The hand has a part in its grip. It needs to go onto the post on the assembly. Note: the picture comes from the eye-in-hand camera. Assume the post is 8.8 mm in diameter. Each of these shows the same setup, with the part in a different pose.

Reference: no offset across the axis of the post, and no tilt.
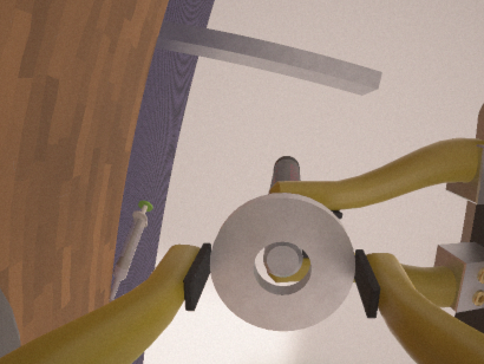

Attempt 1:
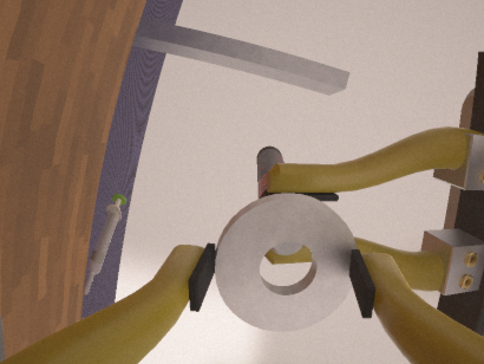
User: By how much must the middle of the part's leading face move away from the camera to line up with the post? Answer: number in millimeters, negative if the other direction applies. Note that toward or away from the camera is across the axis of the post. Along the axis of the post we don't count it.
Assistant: -4
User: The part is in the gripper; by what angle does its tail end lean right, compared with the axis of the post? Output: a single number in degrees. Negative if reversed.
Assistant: 6
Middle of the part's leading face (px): (284, 261)
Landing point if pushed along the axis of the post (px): (283, 256)
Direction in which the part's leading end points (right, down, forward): [-0.23, -0.29, 0.93]

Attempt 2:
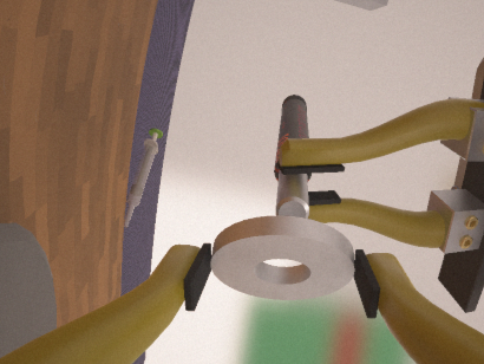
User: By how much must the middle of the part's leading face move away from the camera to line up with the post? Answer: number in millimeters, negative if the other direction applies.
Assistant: 0
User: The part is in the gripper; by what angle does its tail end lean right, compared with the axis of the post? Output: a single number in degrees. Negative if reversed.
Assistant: -1
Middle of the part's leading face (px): (283, 254)
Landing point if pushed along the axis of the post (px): (285, 213)
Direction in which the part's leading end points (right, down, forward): [0.01, -0.83, 0.56]
